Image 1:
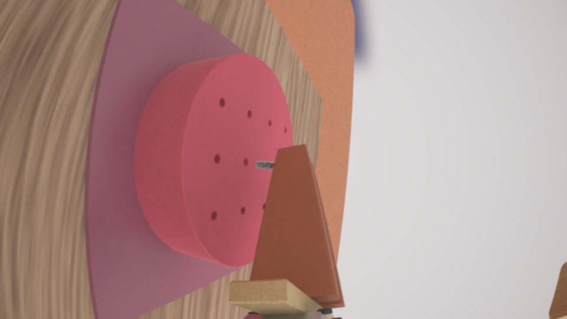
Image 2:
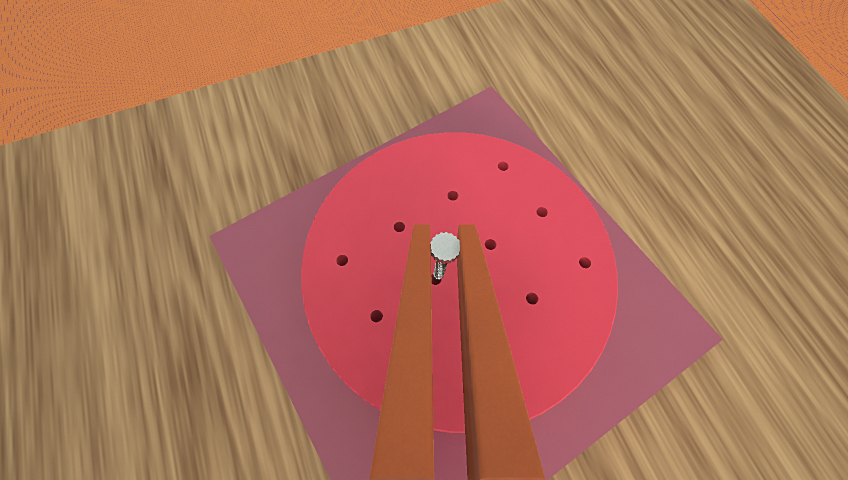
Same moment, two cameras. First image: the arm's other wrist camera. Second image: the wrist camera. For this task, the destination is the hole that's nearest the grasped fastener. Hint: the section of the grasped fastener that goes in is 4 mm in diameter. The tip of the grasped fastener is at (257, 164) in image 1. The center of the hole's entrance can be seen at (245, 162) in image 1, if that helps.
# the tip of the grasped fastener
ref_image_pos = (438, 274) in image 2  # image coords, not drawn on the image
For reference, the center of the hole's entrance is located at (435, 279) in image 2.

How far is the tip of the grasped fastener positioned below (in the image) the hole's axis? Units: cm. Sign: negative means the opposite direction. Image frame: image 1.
0.09
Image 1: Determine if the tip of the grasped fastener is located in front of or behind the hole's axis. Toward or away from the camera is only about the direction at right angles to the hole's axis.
behind
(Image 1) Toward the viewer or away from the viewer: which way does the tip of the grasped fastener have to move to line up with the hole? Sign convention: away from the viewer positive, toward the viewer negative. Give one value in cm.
-0.06
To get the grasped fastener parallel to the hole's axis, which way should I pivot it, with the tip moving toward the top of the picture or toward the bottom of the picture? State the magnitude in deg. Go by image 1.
1.2° down
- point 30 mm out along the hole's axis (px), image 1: (298, 164)
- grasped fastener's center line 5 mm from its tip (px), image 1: (266, 165)
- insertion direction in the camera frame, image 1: [-0.92, -0.04, 0.38]
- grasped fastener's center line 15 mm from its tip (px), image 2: (442, 260)
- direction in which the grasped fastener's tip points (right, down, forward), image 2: [-0.05, 0.39, 0.92]
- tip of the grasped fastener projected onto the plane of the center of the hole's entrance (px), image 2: (438, 280)
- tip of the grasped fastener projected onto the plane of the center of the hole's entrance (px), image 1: (246, 163)
